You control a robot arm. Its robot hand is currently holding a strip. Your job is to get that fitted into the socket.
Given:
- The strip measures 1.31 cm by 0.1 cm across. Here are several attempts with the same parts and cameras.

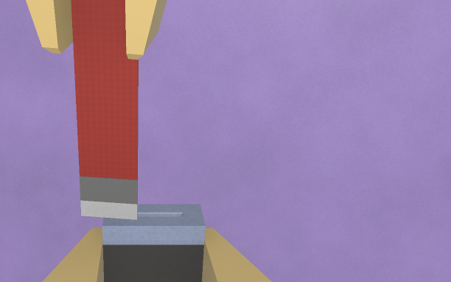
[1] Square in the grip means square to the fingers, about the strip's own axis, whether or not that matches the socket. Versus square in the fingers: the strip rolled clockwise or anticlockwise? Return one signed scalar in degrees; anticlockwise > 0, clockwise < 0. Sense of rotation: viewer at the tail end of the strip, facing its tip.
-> 5
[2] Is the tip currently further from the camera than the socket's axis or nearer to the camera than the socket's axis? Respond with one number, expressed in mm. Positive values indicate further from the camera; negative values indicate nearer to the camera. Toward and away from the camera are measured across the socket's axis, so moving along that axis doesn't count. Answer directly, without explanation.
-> -4.9
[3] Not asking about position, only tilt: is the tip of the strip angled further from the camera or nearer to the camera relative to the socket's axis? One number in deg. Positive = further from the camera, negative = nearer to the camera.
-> 2
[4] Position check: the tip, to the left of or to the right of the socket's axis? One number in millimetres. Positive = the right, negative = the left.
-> -10.3
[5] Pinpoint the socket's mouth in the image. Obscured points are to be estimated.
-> x=153, y=214
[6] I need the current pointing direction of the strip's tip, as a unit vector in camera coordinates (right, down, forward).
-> [0.00, 0.87, 0.49]

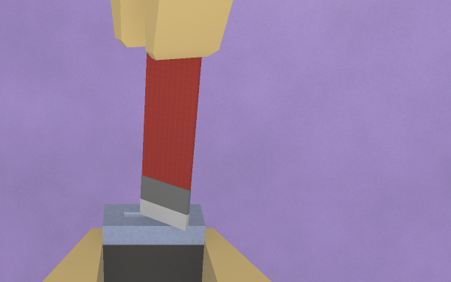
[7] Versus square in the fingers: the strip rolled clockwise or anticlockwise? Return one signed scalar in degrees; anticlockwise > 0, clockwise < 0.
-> 27
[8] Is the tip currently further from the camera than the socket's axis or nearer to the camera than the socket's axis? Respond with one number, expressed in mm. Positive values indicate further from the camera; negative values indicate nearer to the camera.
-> -4.2
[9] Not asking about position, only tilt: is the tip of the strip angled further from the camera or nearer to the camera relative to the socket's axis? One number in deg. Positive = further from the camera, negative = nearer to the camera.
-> 0
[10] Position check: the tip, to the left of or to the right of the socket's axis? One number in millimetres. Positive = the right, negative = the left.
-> 2.4
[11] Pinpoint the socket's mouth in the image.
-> x=153, y=214
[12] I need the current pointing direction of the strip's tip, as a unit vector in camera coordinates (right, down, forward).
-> [-0.03, 0.89, 0.46]

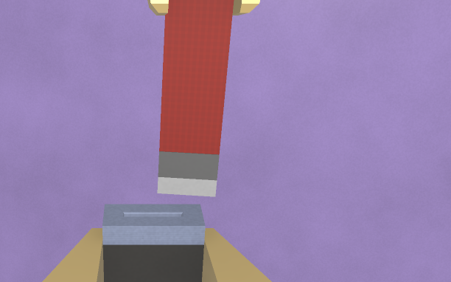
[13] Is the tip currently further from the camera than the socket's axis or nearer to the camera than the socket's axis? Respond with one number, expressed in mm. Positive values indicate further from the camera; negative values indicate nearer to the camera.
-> -4.6
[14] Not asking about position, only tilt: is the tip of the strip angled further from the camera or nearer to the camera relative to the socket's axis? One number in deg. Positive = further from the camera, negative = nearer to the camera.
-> 0
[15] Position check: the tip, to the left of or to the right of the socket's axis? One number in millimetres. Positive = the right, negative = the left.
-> 7.6
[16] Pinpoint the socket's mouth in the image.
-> x=153, y=214
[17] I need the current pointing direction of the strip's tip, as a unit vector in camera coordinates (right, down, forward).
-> [-0.02, 0.89, 0.46]

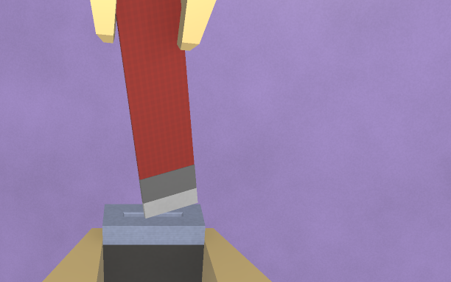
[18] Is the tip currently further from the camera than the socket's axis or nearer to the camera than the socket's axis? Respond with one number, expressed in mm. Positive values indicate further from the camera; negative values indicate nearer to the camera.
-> -3.8
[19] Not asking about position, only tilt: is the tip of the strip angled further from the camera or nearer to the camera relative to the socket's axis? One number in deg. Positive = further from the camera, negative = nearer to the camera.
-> 6
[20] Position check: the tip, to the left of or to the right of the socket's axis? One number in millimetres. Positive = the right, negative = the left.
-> 4.2
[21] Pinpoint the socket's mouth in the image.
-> x=153, y=214
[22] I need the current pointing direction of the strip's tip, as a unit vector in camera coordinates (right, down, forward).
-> [0.13, 0.83, 0.54]

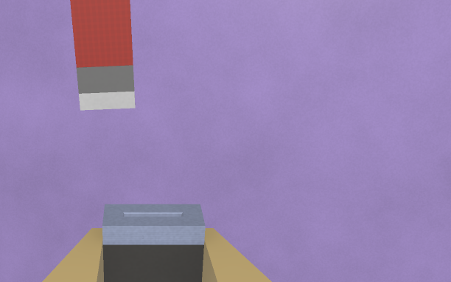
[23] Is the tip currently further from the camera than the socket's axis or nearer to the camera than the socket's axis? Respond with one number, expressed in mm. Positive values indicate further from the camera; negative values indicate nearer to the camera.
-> 10.6
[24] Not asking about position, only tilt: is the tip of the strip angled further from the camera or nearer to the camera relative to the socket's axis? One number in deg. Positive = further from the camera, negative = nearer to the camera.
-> 0
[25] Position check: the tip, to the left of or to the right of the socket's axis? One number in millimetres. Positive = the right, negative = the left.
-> -10.8
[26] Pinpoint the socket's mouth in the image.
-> x=153, y=214
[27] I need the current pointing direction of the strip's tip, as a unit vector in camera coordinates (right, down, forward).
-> [0.05, 0.89, 0.46]

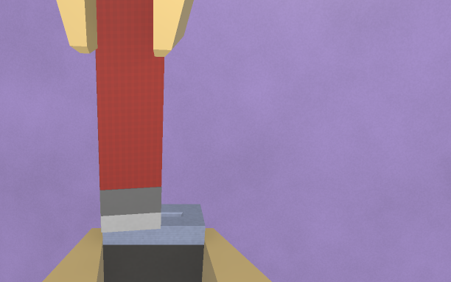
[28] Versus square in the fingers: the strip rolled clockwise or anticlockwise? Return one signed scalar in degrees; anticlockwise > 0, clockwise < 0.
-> 21
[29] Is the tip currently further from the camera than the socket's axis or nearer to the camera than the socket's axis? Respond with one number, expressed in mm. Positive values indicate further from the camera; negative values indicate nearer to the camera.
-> -12.7
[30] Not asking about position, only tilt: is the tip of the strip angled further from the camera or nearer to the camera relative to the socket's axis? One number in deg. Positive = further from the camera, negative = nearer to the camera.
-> 0
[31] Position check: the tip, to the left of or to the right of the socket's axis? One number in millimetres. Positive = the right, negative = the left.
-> -5.1
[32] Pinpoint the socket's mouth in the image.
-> x=153, y=214
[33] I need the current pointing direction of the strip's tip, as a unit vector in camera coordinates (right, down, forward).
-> [0.00, 0.89, 0.46]

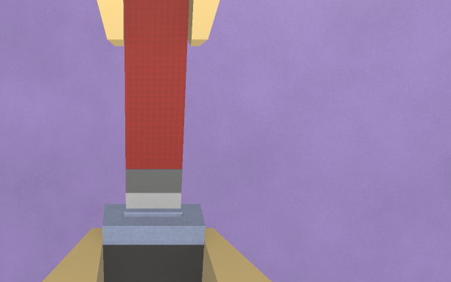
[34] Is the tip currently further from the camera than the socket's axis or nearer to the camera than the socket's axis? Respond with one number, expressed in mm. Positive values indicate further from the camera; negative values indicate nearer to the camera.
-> 0.0
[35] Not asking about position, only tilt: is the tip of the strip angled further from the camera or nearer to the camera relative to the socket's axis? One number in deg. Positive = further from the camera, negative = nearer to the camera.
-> 0
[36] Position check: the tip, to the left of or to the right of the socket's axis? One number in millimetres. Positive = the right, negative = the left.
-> 0.0
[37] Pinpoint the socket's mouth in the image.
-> x=153, y=214
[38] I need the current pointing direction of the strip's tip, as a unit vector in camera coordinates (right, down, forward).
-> [0.00, 0.89, 0.46]

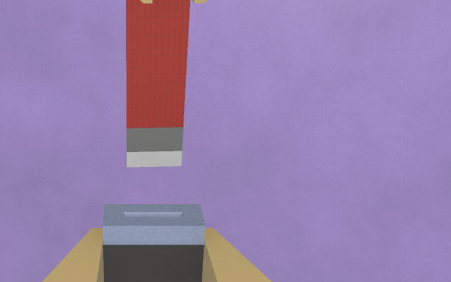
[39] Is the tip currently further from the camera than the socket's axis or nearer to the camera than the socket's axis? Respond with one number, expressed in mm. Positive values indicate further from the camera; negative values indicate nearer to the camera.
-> 4.9
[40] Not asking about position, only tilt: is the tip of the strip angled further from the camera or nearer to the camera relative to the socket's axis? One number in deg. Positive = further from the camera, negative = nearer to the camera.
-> 6
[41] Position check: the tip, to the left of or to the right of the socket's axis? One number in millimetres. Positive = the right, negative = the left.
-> 0.0
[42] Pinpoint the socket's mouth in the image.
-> x=153, y=214
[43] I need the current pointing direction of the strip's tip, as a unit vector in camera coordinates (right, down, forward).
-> [0.00, 0.83, 0.55]
